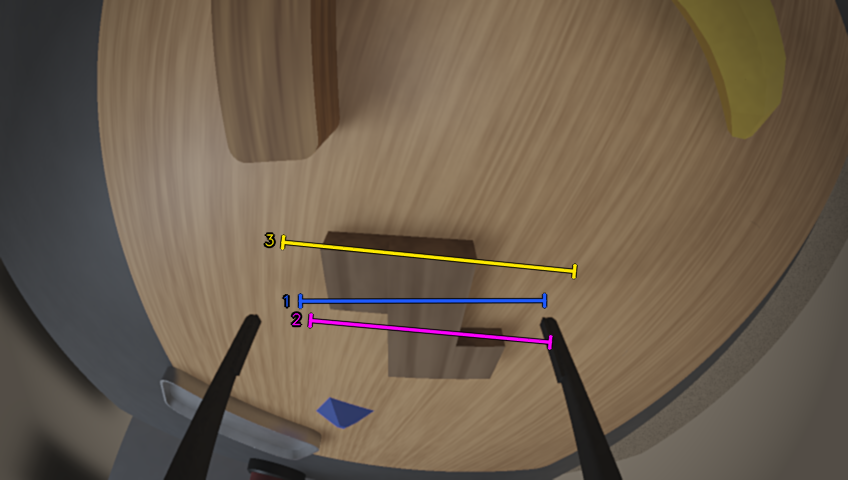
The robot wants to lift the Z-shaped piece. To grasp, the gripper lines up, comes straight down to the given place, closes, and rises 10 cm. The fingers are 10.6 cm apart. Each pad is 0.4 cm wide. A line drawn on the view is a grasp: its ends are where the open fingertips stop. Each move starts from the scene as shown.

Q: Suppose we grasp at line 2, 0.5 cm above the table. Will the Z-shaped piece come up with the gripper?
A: Yes

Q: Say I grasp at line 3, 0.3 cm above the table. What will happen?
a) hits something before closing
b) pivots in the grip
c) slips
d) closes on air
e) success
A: e
